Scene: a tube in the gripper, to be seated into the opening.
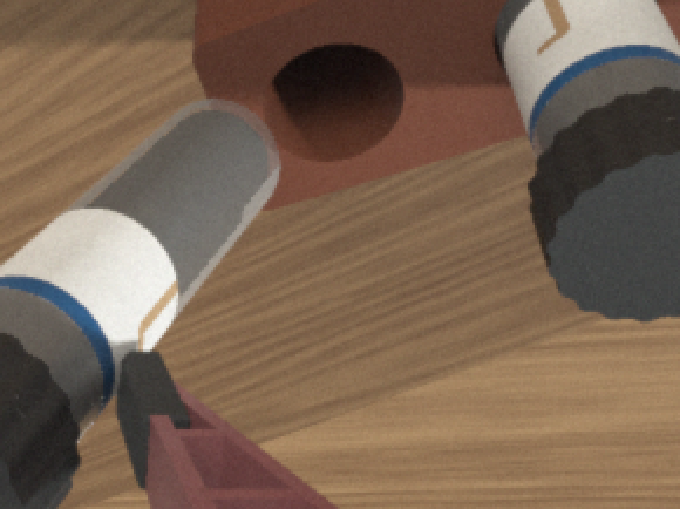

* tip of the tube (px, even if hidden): [218, 159]
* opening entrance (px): [332, 104]
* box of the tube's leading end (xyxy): [164, 103, 275, 213]
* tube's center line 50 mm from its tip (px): [100, 284]
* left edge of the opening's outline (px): [263, 111]
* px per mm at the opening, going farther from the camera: 5.1
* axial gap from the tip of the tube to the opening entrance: 14 mm
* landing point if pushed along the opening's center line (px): [219, 115]
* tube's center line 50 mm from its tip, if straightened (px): [212, 364]

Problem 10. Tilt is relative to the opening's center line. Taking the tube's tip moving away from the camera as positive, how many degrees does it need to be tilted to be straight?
-15°

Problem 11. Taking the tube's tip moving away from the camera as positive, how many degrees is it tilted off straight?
15°

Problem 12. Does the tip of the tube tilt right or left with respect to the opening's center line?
right

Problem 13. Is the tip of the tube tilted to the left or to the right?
The tip is tilted to the right.

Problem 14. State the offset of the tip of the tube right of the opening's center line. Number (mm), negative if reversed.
-19

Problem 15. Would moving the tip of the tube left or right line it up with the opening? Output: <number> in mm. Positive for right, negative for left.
19
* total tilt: 22°
